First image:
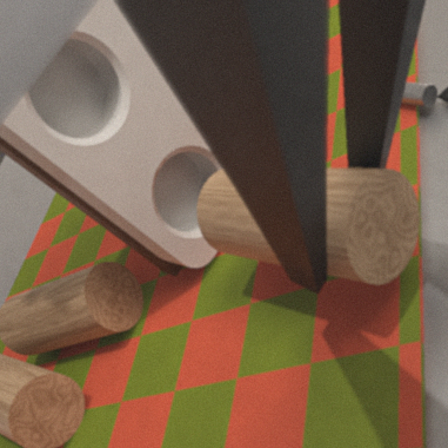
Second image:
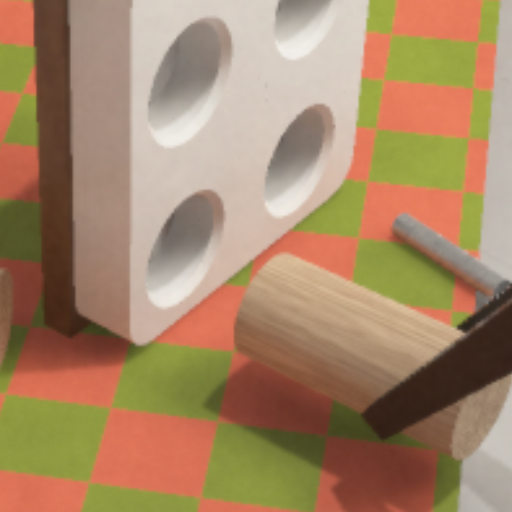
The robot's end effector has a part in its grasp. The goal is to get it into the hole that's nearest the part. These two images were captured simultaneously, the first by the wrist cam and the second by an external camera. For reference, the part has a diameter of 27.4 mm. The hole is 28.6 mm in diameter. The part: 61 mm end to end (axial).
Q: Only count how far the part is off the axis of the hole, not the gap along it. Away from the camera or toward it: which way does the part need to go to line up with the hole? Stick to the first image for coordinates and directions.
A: away
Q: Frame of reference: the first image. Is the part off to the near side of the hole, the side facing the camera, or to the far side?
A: near
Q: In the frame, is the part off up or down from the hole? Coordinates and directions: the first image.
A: down
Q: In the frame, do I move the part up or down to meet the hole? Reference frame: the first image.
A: up
